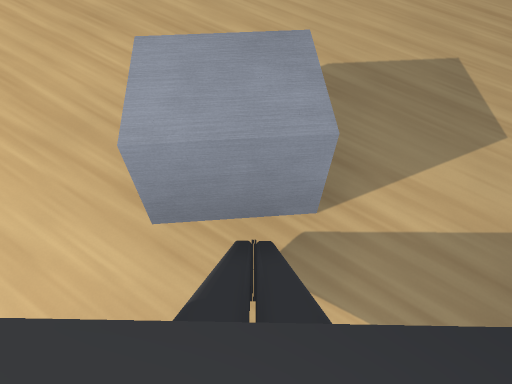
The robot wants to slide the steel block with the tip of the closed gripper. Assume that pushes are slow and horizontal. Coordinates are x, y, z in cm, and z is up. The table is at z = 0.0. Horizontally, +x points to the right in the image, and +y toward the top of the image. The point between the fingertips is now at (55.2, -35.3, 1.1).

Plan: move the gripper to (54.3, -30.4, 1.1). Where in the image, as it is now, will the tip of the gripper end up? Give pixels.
(233, 160)

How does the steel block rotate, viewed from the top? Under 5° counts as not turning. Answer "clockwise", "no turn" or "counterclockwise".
no turn
